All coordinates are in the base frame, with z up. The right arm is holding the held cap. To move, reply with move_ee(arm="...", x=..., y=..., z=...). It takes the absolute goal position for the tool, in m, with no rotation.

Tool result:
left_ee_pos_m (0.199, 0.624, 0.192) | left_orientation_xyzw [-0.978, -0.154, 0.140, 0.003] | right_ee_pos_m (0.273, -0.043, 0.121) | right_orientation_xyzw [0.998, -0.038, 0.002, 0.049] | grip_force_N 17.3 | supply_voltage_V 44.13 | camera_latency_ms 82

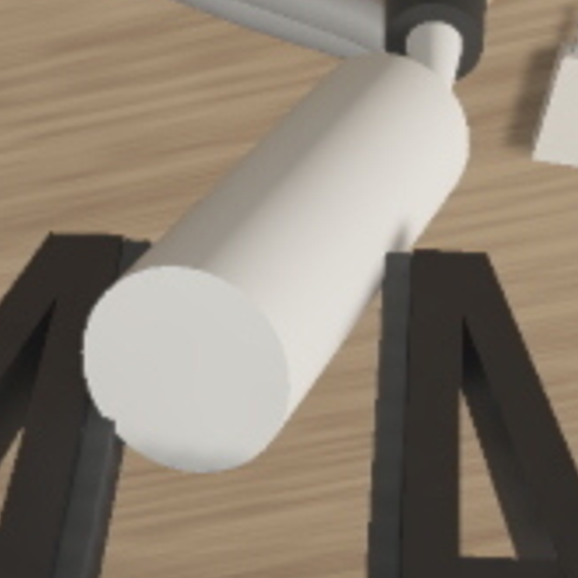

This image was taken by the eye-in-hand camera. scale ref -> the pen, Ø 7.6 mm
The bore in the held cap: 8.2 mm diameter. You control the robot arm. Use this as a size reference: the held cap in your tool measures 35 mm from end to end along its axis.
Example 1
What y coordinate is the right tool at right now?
-0.043
